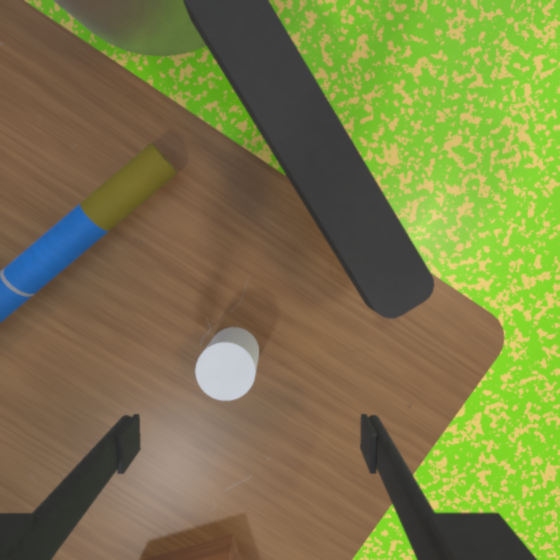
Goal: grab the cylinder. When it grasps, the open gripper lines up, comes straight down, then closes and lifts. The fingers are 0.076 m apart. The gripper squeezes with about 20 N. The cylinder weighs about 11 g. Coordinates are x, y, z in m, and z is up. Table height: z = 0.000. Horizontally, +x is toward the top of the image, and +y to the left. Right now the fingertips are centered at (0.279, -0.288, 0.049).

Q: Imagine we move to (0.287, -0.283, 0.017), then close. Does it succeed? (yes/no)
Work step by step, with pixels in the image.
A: Open fingertips: (154, 377) and (331, 377)
Their height above the table: 0.017 m
Way in: clear.
The fingers overlap it by 0.012 m from their tips.
Width at the pads: 0.022 m
Once gripped, the pads press on it head-on.
Weight: about 11 g
Center of mass: (230, 360), 0.007 m horizontally from the middle of where it's gripped
The pads can hold that.
Answer: yes

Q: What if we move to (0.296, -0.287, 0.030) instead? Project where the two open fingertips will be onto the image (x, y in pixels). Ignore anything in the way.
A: (153, 365) and (347, 365)

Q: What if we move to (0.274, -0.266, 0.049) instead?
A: (77, 445) and (296, 445)
